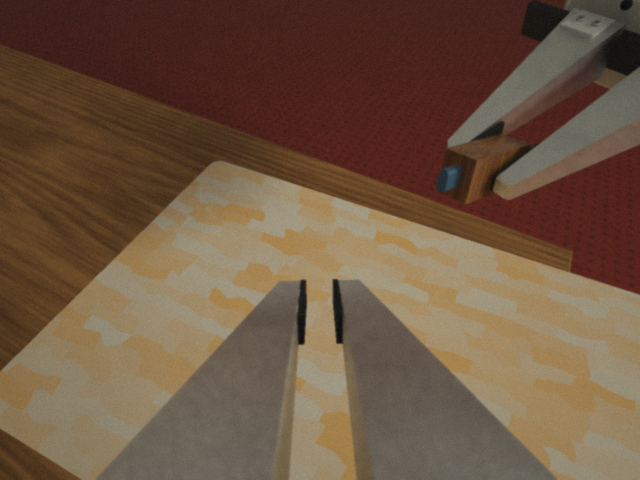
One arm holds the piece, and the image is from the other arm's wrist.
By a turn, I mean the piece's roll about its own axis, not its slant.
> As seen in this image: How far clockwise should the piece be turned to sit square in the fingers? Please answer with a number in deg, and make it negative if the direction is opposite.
12

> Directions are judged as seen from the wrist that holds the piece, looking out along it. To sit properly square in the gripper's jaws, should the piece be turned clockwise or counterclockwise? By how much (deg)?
12° counterclockwise

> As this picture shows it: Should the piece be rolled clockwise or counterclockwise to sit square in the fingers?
clockwise
